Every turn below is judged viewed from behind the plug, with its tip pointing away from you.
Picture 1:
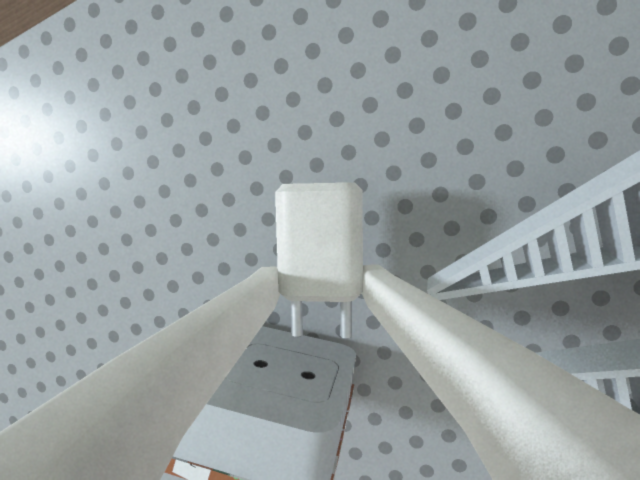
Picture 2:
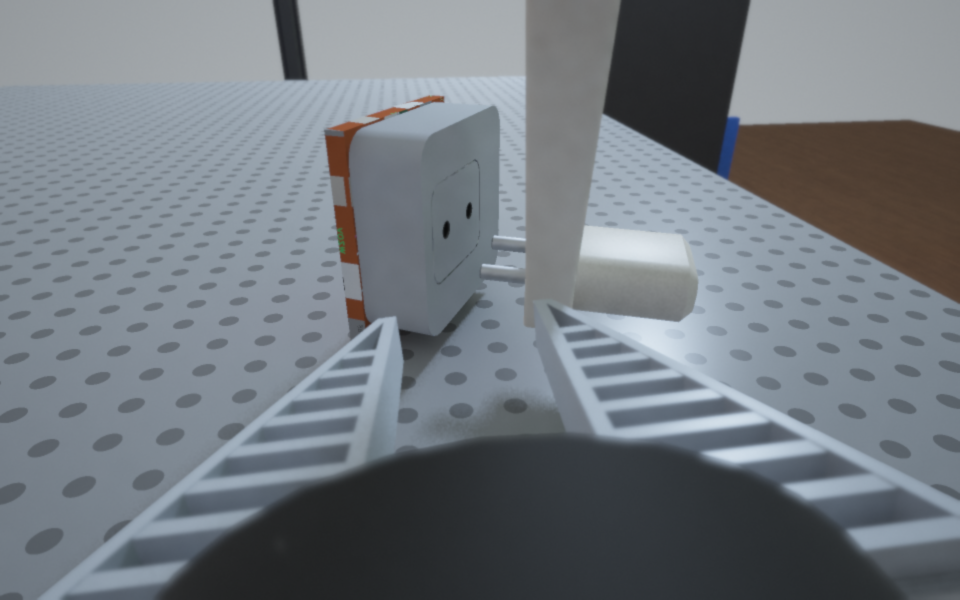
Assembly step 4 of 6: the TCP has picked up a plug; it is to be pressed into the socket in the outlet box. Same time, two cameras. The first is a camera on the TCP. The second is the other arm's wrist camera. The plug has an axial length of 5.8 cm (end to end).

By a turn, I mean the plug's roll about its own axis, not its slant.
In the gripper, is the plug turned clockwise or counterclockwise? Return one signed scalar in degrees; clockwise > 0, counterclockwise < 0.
+8

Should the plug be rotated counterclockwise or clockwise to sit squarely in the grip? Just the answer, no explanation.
Counterclockwise
